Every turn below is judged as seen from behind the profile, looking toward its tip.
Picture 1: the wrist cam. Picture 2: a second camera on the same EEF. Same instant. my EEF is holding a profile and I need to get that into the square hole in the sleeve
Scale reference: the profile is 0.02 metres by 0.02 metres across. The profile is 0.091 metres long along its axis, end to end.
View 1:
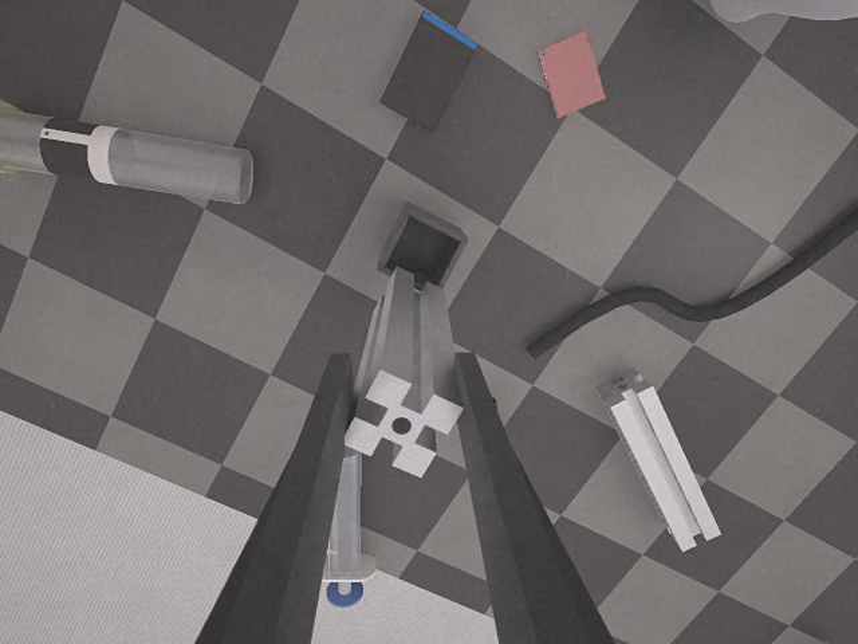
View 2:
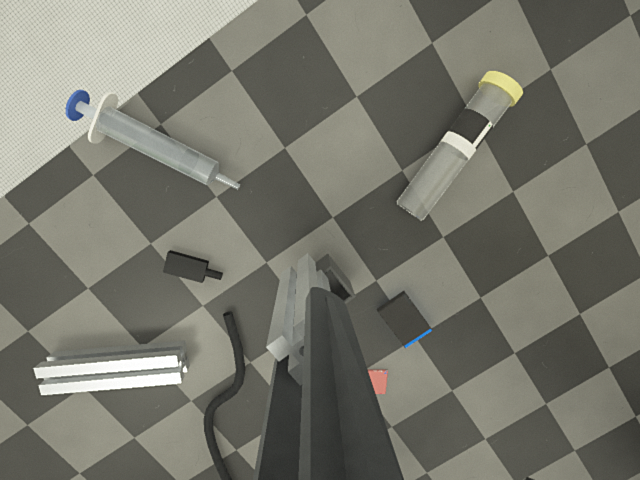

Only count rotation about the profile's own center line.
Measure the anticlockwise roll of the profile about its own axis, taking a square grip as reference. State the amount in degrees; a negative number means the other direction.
-27
